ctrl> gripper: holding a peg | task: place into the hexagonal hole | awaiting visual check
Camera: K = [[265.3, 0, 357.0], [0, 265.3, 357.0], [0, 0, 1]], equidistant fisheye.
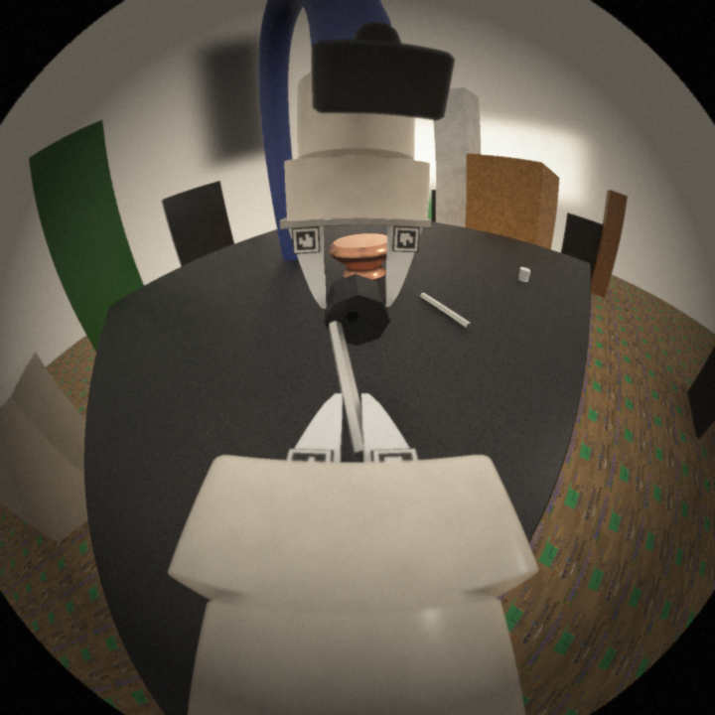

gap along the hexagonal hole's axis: 8.8 mm
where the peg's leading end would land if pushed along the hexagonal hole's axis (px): (334, 317)
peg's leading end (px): (335, 326)
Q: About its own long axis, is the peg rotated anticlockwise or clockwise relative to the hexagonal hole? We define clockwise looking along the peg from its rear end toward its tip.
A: anticlockwise
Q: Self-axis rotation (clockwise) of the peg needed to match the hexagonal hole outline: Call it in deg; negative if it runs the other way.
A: +22.4
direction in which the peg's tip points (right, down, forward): [-0.19, -0.72, 0.67]
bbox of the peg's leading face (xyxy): [329, 321, 341, 330]
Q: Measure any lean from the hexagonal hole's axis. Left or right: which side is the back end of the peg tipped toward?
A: Right
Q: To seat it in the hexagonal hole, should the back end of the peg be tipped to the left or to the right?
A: left
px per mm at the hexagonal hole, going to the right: 1.5
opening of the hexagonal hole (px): (352, 316)
